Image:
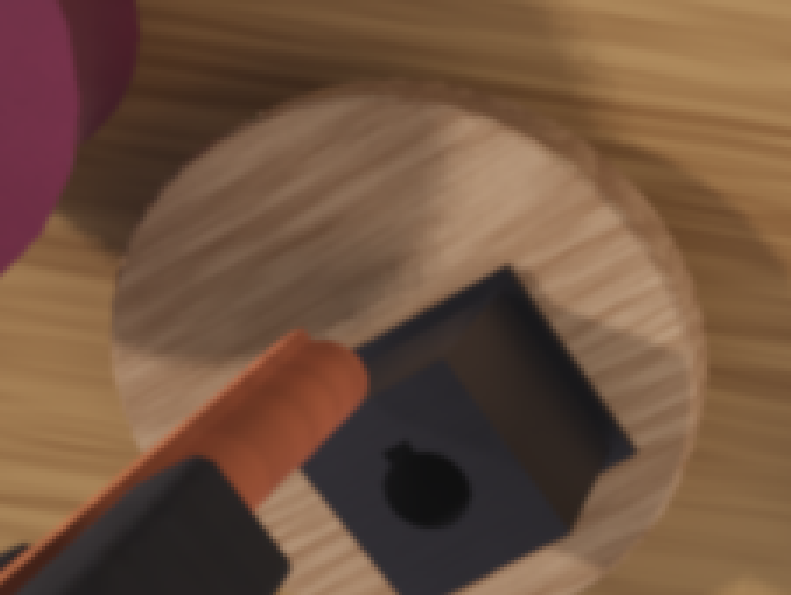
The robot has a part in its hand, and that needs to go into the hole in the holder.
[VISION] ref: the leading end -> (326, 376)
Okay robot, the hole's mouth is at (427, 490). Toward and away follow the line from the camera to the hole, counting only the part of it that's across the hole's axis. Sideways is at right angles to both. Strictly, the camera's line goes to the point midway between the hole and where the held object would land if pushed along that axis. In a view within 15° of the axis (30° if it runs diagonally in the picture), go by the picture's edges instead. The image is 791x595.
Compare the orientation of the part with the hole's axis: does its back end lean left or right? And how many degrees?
left, 1 deg

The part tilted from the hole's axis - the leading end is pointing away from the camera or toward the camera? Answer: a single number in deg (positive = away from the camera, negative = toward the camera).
-1

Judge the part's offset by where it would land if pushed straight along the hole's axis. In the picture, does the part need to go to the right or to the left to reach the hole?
It needs to go to the right.

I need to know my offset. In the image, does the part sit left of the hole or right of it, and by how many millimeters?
Left of it, 14.3 mm

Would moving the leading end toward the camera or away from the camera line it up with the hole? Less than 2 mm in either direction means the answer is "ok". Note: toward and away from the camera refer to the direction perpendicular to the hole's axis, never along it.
away

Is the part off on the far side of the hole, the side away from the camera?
No

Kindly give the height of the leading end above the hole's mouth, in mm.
3.9 mm

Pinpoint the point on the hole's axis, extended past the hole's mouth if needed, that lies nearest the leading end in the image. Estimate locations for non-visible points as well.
(413, 509)

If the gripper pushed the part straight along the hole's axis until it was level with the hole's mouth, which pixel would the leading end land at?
(342, 360)

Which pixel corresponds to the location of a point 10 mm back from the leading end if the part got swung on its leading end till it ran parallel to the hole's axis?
(278, 424)

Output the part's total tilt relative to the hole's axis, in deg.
2 deg

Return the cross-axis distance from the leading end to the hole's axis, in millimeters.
15.6 mm
